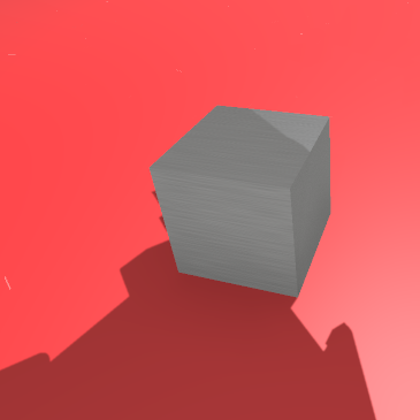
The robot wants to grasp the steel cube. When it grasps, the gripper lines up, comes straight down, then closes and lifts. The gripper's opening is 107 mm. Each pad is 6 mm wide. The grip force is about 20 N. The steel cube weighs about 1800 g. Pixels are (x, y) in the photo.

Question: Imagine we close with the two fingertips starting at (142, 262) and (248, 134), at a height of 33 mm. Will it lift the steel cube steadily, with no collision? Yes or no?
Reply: No
